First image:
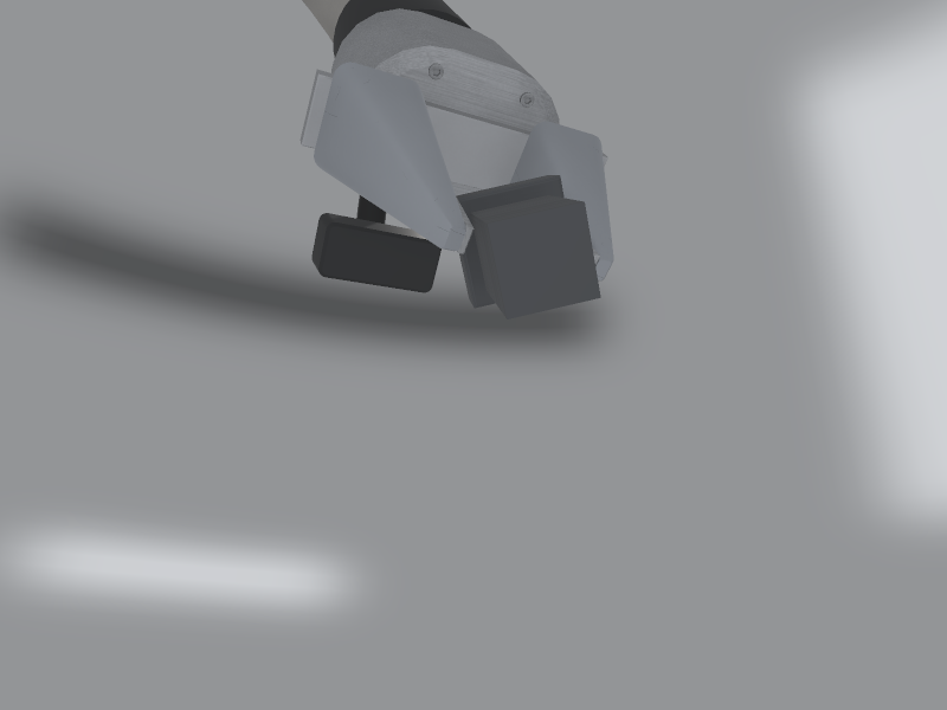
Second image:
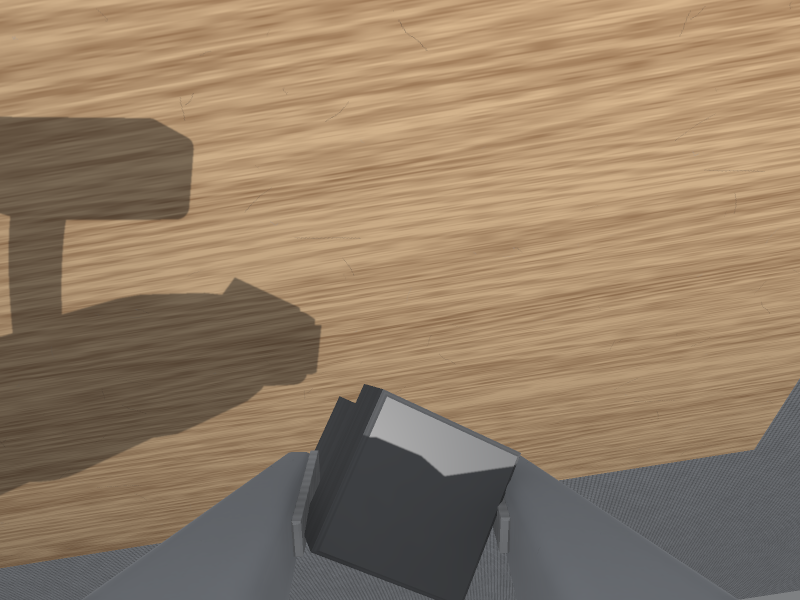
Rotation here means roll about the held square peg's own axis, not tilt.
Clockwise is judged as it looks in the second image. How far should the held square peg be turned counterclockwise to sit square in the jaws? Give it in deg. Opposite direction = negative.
26
